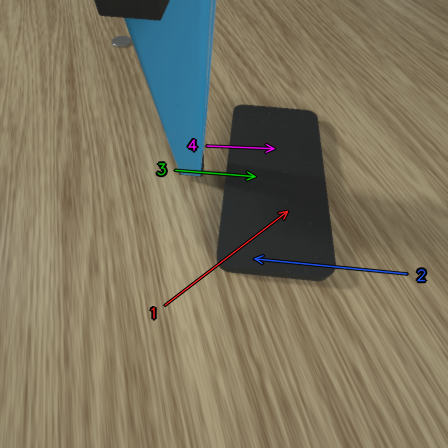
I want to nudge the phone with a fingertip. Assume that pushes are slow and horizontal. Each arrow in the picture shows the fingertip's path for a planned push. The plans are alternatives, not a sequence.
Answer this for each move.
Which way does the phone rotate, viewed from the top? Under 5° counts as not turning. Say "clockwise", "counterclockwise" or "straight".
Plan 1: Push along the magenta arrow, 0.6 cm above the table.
clockwise
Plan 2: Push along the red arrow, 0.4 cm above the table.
counterclockwise
